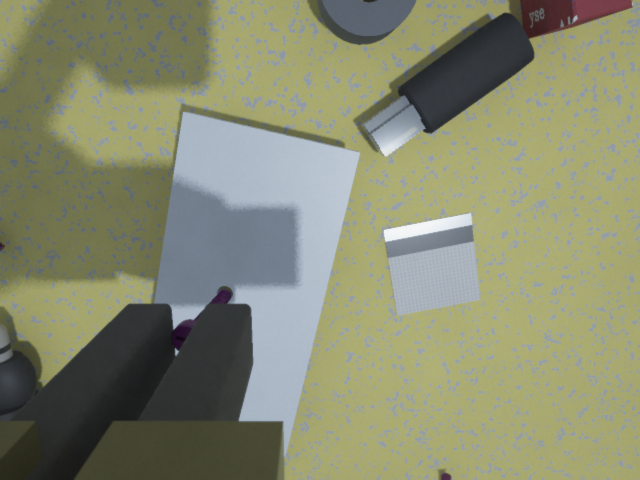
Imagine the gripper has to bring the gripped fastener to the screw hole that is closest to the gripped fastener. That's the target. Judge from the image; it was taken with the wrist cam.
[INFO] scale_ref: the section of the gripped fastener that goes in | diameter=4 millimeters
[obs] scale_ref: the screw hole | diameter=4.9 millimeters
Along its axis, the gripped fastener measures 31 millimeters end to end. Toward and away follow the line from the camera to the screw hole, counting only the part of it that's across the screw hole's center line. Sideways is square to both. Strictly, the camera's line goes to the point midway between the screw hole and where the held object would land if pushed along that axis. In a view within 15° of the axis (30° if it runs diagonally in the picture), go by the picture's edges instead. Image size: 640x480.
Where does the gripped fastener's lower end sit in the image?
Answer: (225, 295)
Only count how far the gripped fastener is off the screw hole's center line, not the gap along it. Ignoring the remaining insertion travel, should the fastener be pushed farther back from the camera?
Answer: Yes.
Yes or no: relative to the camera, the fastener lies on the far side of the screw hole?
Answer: No
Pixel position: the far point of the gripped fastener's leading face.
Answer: (222, 301)
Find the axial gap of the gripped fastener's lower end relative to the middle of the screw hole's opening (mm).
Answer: 5.7
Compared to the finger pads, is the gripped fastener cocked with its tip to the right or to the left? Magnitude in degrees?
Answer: 5.8° right
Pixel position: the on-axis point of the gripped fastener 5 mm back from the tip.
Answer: (220, 301)
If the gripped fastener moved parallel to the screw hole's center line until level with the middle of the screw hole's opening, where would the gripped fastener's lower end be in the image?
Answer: (228, 288)
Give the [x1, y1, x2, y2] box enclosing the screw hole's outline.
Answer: [216, 286, 232, 301]
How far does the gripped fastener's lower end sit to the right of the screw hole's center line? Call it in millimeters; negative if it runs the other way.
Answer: 0.4
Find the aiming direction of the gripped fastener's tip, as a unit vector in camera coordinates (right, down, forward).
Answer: [0.10, -0.22, 0.97]
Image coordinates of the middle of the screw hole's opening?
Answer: (224, 293)
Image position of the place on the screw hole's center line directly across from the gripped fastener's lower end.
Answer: (221, 300)
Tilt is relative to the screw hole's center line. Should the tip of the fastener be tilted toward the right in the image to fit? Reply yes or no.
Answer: no
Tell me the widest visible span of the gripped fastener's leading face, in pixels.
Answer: 13
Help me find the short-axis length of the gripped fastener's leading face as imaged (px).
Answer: 12
